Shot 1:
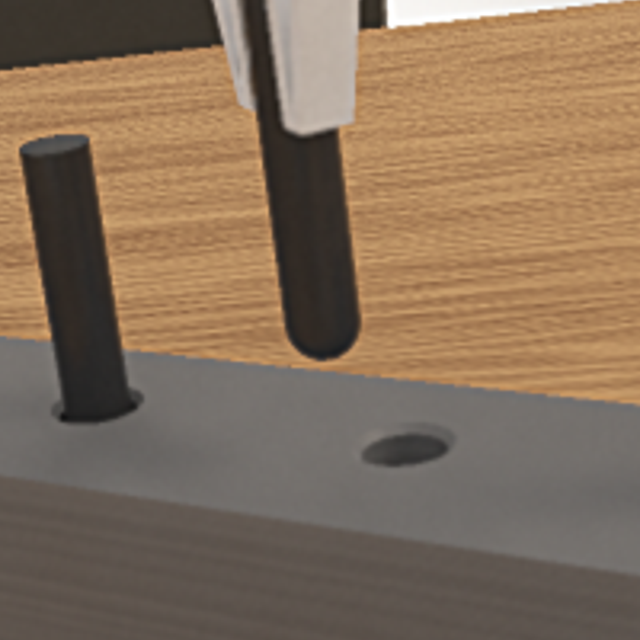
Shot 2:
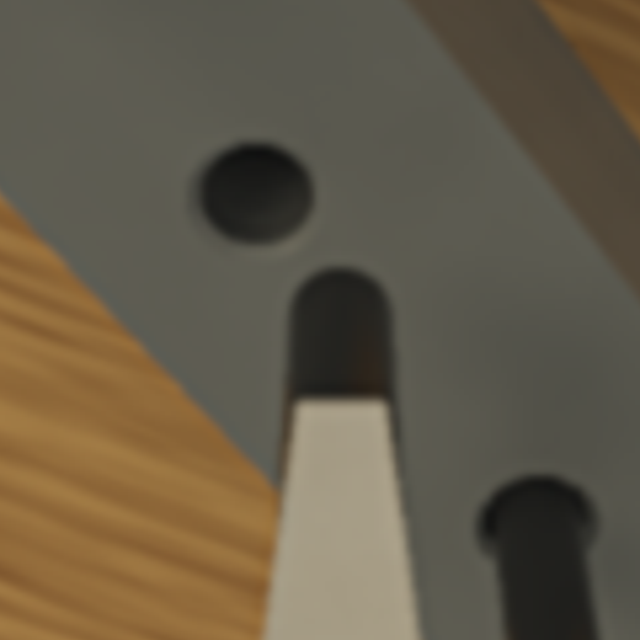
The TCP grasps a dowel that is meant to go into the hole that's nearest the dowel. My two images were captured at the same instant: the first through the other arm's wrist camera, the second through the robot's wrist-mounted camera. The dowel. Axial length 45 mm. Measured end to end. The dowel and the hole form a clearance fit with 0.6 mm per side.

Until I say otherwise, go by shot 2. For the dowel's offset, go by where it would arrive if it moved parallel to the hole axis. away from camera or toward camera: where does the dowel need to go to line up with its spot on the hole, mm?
toward camera, 1 mm
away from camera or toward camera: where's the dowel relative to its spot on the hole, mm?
away from camera, 1 mm
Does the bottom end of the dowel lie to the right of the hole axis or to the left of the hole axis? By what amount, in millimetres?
right, 6 mm
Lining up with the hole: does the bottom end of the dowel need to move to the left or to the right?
left
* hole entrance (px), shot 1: (403, 444)
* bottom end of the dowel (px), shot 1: (327, 357)
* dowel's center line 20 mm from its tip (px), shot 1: (299, 139)
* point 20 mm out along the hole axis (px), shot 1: (382, 235)
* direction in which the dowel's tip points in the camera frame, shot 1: [0.14, 0.93, 0.35]
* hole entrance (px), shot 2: (256, 200)
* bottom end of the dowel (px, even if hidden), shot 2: (340, 291)
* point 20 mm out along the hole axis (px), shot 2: (244, 357)
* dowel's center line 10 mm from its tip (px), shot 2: (340, 379)
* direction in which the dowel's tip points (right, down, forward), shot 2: [0.00, -0.56, 0.83]
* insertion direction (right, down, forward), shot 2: [0.00, -0.54, 0.84]
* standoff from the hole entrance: 9 mm
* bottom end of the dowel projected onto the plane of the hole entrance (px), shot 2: (340, 222)
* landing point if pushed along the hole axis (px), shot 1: (338, 454)
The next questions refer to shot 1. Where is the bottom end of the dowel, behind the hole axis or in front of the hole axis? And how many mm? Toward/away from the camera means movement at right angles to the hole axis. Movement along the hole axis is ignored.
in front, 1 mm
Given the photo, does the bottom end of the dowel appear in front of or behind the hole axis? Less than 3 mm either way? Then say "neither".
neither
